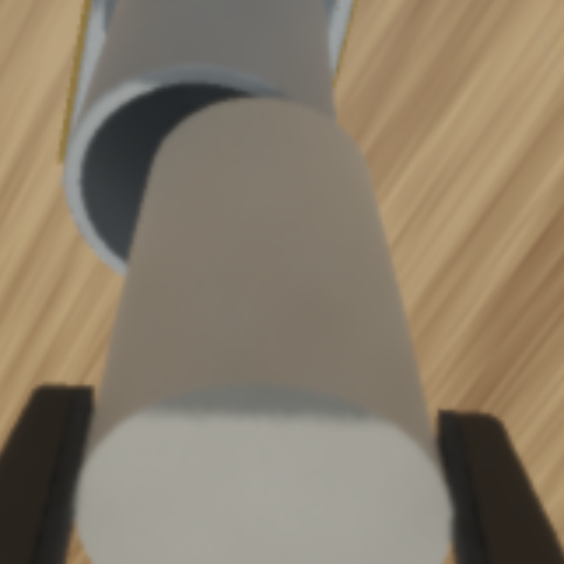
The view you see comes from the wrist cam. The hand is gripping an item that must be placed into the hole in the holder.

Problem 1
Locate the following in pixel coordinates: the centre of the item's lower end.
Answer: (260, 190)
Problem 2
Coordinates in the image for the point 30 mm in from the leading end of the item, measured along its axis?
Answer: (261, 448)
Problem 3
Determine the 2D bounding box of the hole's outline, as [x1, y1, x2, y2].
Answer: [79, 83, 324, 290]
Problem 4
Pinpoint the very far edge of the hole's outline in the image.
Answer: (194, 290)
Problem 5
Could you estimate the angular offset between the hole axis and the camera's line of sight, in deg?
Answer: 40°
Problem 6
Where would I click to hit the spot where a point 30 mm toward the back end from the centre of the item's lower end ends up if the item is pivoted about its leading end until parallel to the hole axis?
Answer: (252, 434)
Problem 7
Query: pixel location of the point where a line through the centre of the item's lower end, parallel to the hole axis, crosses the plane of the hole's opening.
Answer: (260, 184)
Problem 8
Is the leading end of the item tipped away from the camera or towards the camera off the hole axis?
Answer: towards
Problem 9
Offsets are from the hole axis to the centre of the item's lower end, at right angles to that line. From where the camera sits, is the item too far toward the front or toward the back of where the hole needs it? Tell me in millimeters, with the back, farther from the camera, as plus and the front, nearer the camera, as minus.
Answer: -1.6 mm
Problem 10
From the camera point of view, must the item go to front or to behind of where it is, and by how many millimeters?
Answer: To behind, 1.6 mm
